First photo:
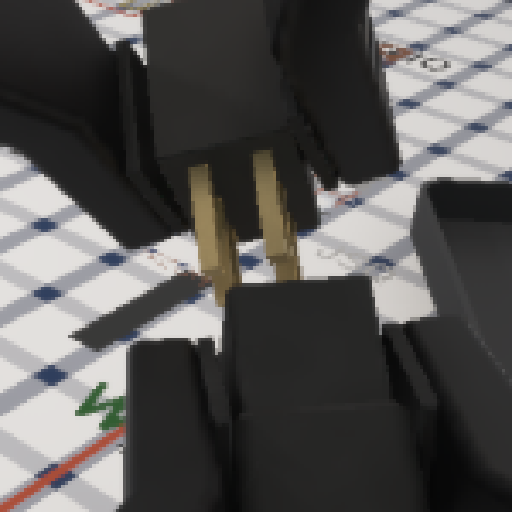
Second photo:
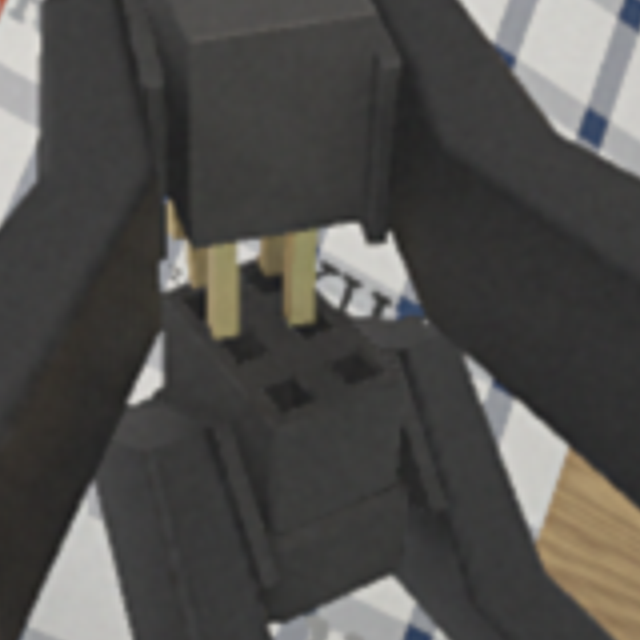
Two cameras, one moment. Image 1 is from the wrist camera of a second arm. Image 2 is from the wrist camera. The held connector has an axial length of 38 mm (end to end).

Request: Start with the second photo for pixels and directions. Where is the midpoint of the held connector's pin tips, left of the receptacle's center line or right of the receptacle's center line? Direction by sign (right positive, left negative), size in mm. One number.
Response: -4.4
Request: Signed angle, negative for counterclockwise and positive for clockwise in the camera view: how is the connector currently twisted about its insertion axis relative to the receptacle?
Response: 15°
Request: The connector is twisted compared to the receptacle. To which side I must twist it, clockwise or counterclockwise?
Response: Counterclockwise
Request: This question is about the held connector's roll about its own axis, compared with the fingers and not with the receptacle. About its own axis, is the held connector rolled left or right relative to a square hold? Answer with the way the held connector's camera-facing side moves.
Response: right
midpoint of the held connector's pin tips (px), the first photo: [256, 295]
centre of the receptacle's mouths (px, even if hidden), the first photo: [288, 326]
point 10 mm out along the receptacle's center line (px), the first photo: [277, 254]
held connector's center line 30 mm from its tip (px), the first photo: [230, 99]
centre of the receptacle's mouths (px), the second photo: [277, 331]
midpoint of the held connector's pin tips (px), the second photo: [237, 272]
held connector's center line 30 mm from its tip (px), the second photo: [239, 36]
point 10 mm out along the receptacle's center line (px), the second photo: [279, 261]
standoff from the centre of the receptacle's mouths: 6.6 mm
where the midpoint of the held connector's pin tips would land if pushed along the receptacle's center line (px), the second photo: [236, 318]
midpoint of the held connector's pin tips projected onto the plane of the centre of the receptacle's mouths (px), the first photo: [263, 342]
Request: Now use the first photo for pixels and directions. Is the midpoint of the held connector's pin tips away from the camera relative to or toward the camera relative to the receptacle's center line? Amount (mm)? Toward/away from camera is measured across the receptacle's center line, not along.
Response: away, 3.5 mm
